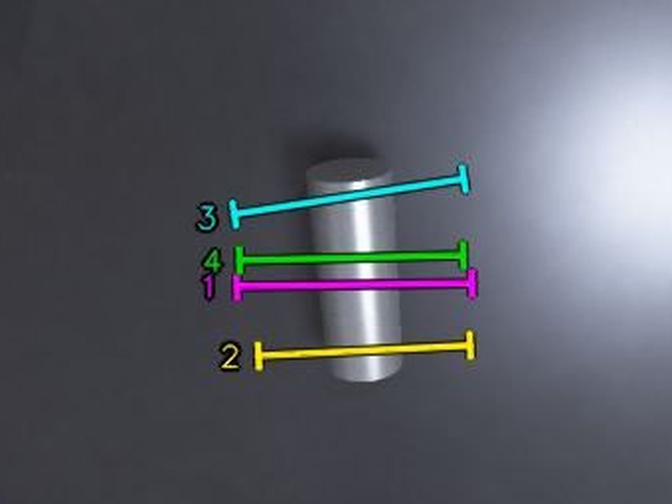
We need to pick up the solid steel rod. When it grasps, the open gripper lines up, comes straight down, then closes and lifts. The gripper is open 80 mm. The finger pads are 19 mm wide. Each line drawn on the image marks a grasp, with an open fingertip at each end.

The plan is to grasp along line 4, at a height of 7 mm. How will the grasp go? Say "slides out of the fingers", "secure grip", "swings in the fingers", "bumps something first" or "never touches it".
secure grip
